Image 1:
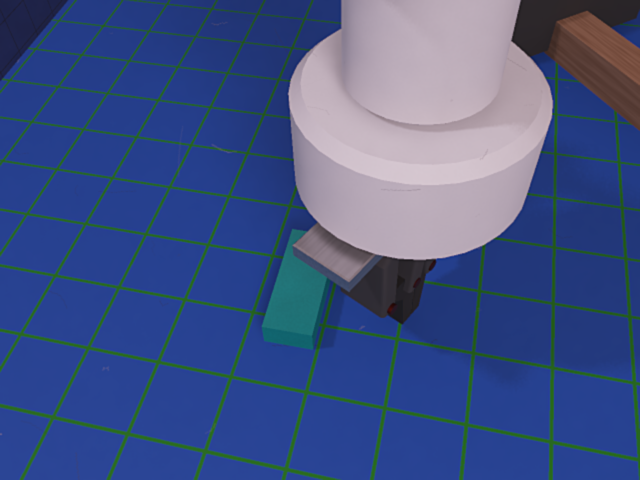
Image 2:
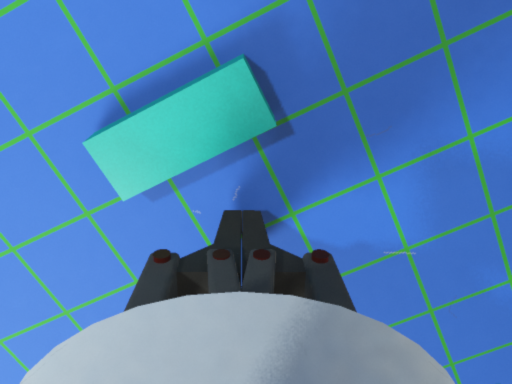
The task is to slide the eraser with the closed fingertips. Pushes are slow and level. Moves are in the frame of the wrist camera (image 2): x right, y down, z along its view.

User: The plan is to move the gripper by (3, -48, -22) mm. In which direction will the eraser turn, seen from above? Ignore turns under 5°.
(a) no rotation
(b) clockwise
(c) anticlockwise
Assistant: c
